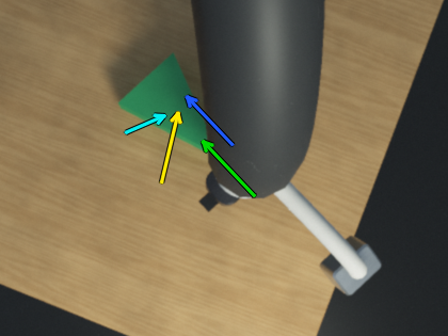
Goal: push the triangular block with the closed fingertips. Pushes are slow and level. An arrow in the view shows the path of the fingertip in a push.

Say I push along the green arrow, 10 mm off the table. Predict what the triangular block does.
It slides along with almost no turn.
